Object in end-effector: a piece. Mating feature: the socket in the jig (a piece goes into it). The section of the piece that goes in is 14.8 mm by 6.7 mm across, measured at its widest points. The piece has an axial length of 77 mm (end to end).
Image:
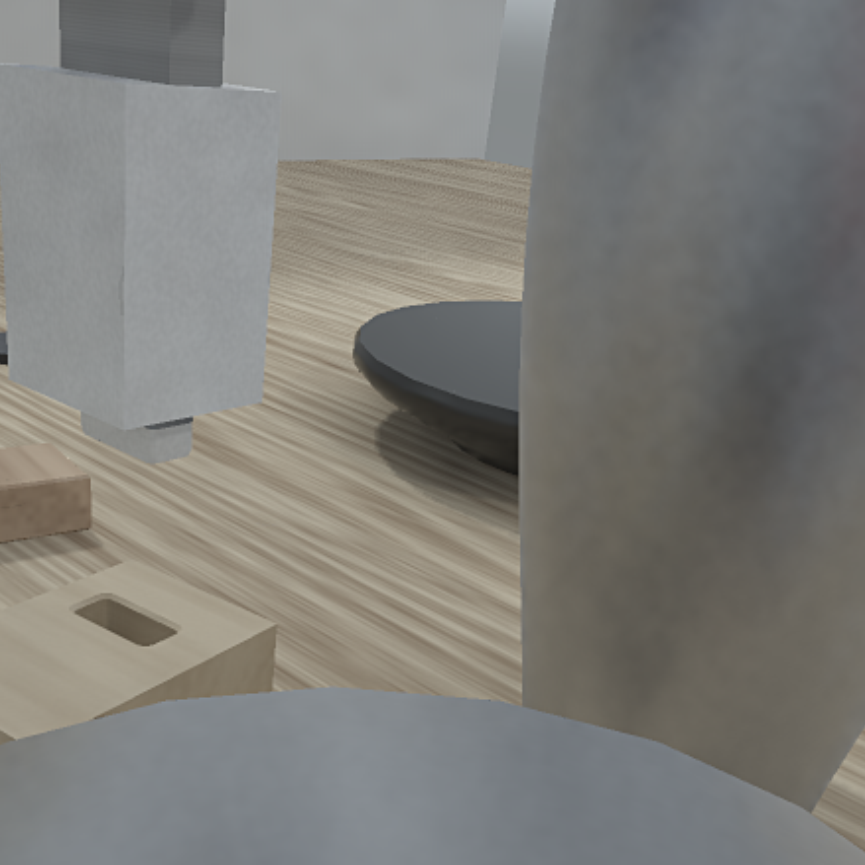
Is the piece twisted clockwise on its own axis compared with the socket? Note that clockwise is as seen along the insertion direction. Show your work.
Across its lower end, its midline runs from (114, 448) to (155, 439)
Matched to the socket, that would run from (116, 448) to (154, 438)
So it's rolled about 6° clockwise
Answer: Yes
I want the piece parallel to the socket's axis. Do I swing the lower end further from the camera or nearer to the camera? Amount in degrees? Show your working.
Lower end at (135, 443)
30 mm back along its center line: (138, 187)
If it were straight, that would be at (136, 188)
The difference has a component of 0.4 px further from the camera
At about 1.28 px/mm, that's 0.4 / 1.28 = 0.3 mm
Its rear end leans asin(0.3 / 30) = 1° that way, so its lower end points nearer to the camera
Answer: Further, 1°
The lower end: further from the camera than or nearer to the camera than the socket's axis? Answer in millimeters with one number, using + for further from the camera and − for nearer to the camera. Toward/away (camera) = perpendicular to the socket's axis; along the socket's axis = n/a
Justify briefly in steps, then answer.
Lower end at (135, 443), socket at (125, 618)
Gap along the axis ≈ 28.0 mm
Pushed straight in, it lands at (135, 639)
Its miss has a component of 21.0 px nearer to the camera
Scale that way ≈ 3.44 px/mm
Offset = 21.0 / 3.44 = 6.1 mm
Answer: -6.1
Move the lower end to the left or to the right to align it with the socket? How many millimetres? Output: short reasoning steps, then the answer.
Lower end at (135, 443), socket at (125, 618)
Gap along the axis ≈ 28.0 mm
Pushed straight in, it lands at (135, 639)
Its miss has a component of 9.9 px to the right
Scale that way ≈ 7.3 px/mm
Offset = 9.9 / 7.3 = 1.4 mm
Answer: Left, 1.4 mm
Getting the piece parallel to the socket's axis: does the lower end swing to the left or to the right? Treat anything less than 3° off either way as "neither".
neither
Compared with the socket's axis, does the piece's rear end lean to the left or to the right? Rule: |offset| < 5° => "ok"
ok
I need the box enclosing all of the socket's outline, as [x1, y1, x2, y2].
[70, 593, 181, 645]
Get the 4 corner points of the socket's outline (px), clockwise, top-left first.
(70, 608), (106, 593), (181, 628), (145, 645)
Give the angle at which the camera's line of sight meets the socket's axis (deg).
62°
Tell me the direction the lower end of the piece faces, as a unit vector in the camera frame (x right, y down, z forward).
[-0.09, 0.88, 0.47]
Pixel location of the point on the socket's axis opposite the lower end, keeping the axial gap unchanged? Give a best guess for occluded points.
(124, 427)
